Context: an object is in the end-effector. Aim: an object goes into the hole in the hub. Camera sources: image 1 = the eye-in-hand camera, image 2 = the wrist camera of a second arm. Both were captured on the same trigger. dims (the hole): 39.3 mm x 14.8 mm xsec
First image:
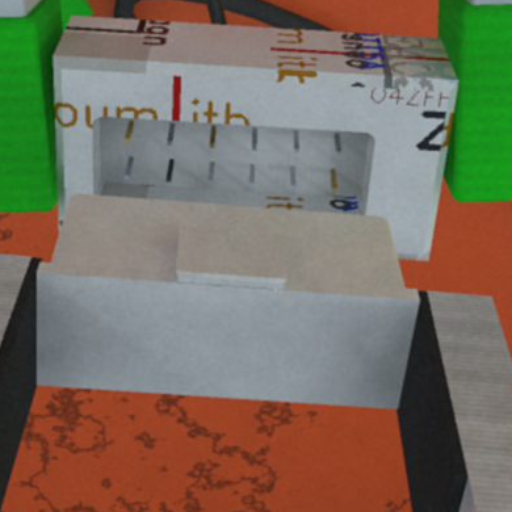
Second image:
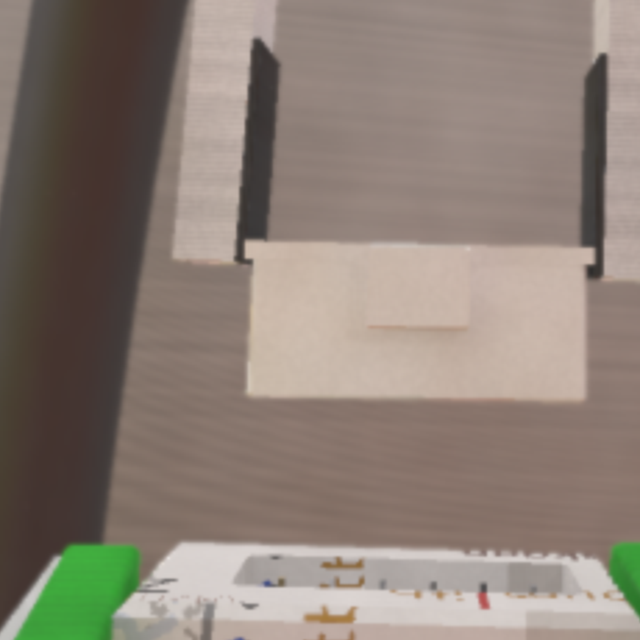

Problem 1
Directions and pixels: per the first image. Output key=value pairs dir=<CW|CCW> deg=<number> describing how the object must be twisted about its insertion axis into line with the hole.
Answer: dir=CCW deg=2

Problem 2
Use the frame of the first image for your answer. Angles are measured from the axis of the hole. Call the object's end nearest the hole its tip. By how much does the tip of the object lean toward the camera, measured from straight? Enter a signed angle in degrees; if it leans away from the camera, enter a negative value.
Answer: -2°

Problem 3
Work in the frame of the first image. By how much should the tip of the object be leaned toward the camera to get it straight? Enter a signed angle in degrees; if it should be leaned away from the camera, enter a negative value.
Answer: 2°
